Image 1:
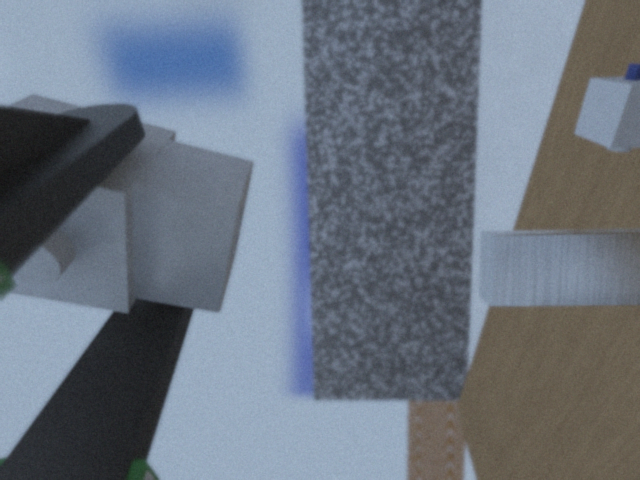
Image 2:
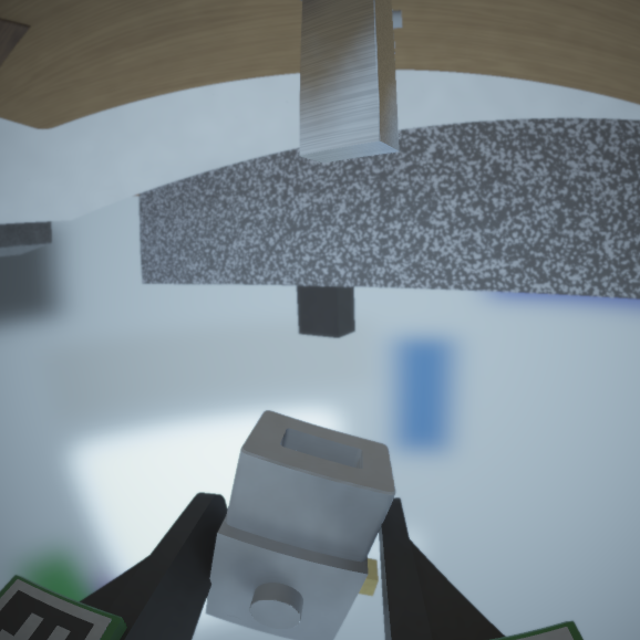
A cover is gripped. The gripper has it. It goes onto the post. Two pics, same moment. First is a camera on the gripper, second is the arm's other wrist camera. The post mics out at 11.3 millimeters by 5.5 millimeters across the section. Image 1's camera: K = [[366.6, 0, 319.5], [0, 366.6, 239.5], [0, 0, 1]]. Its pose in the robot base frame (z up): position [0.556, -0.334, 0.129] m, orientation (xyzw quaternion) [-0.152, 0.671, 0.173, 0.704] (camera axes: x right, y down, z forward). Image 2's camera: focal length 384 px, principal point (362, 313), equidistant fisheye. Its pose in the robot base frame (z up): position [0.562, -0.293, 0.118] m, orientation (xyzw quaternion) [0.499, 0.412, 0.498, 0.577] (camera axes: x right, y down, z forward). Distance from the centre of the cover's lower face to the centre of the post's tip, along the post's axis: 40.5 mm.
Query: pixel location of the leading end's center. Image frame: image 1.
(237, 237)
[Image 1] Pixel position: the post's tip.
(486, 267)
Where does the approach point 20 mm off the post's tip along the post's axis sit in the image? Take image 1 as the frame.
(362, 269)
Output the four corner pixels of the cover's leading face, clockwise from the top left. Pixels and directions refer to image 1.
(254, 158), (235, 255), (219, 316), (239, 209)
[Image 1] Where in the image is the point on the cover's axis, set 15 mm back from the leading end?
(142, 216)
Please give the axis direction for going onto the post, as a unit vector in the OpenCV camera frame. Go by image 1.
[1.00, -0.02, -0.05]
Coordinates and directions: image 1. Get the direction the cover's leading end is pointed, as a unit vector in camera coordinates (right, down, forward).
[0.96, 0.22, 0.18]
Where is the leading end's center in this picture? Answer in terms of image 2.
(323, 448)
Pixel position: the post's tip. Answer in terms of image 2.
(348, 152)
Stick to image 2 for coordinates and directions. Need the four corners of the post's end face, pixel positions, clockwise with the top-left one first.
(298, 155), (380, 140), (399, 151), (323, 163)
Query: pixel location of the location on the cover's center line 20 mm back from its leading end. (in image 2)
(292, 543)
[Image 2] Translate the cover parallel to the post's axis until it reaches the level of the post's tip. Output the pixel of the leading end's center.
(311, 159)
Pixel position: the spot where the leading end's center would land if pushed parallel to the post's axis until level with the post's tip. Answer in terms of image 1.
(487, 232)
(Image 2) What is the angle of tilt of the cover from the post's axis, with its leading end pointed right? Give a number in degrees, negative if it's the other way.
+18.9
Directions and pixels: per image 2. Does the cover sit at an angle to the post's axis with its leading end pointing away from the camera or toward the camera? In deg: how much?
1.3 deg away
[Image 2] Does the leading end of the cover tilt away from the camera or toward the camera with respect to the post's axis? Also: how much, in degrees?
1.3 deg away
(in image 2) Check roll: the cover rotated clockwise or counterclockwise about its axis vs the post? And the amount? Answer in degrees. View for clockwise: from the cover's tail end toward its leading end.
29.2 deg clockwise
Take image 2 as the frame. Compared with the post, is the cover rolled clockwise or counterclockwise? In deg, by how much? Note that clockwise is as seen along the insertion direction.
29.2 deg clockwise
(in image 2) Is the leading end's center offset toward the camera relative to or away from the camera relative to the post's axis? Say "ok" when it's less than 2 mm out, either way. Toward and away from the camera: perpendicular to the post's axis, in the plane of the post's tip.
away
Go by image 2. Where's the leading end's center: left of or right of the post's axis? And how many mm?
4.7 mm left
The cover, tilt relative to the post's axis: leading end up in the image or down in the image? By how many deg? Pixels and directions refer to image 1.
13.0 deg down
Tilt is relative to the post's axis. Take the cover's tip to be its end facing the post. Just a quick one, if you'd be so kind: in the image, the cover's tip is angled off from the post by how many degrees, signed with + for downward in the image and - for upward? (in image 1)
+13.0°
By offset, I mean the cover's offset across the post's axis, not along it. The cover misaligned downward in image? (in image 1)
No
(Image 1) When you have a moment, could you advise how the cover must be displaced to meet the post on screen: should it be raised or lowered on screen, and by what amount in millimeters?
Lowered, 5.6 mm
